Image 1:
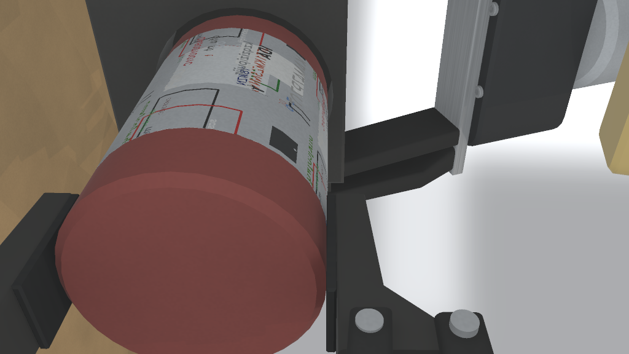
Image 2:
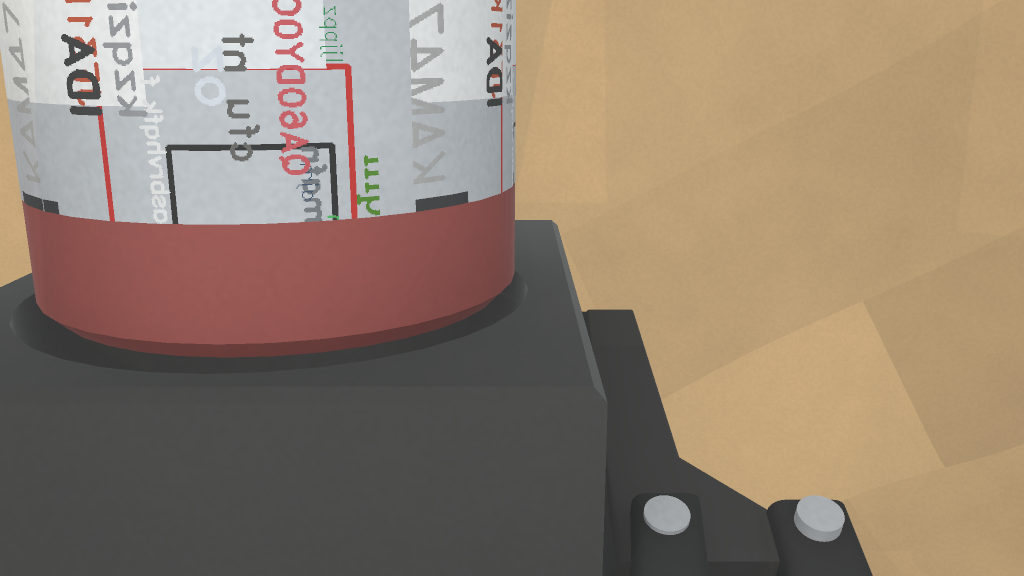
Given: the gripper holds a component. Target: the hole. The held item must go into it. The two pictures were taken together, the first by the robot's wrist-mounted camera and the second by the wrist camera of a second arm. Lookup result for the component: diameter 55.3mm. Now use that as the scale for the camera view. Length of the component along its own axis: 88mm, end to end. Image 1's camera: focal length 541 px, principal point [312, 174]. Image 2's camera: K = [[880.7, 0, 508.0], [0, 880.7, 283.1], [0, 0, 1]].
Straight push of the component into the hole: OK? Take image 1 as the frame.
Yes. It's lined up and straight, so push it straight in.
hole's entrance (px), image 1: [244, 96]
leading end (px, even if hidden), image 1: [245, 94]
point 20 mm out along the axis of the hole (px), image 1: [236, 125]
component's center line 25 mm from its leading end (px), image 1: [235, 131]
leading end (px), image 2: [290, 287]
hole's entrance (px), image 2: [285, 288]
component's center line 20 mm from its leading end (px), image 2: [280, 123]
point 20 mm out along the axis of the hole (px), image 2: [274, 124]
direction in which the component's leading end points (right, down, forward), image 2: [0.00, 0.97, 0.26]
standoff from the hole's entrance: 0.2 mm
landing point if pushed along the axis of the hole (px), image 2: [290, 289]
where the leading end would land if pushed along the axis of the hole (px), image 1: [245, 94]
